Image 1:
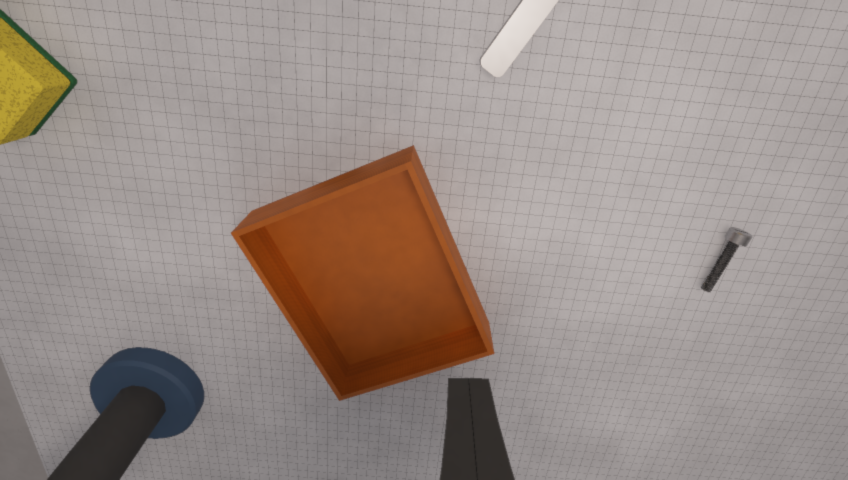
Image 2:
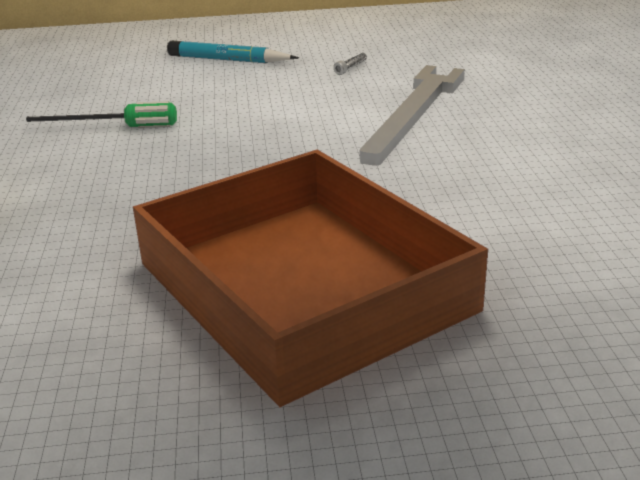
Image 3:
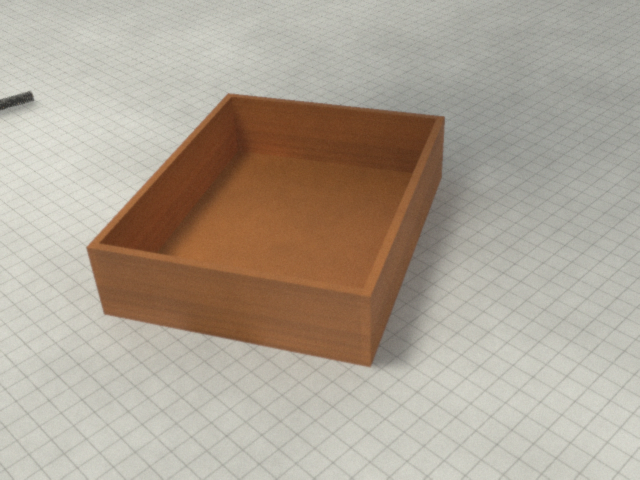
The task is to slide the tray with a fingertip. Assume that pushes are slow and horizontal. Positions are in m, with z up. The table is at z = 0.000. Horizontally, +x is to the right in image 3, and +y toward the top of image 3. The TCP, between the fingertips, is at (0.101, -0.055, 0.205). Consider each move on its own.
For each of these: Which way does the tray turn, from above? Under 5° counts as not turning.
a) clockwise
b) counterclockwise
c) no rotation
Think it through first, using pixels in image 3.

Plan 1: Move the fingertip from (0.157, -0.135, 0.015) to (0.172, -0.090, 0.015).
Center of mass: (288, 219)
Path: (199, 358) to (244, 286)
The line of the push goes through the center of mass.
That leaves almost no lever to turn it.
Answer: c

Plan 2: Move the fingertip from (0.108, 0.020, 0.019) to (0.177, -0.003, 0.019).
Center of mass: (288, 219)
Path: (144, 161) to (265, 178)
Looking along the push, its line passes 0.025 m left of the center of mass.
Pushing on the left turns it clockwise.
Answer: a

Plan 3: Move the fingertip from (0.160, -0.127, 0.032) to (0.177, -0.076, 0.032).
Center of mass: (288, 219)
Path: (203, 312) to (252, 237)
The line of the push goes through the center of mass.
That leaves almost no lever to turn it.
Answer: c

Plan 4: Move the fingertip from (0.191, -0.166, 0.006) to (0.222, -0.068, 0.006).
Center of mass: (288, 219)
Path: (281, 430) to (353, 268)
Looking along the push, its line passes 0.041 m right of the center of mass.
Pushing on the right turns it counterclockwise.
Answer: b

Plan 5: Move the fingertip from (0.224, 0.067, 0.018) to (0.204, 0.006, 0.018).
Center of mass: (288, 219)
Path: (347, 115) to (314, 168)
Looking along the push, its line passes 0.001 m left of the center of mass.
That leaves almost no lever to turn it.
Answer: c
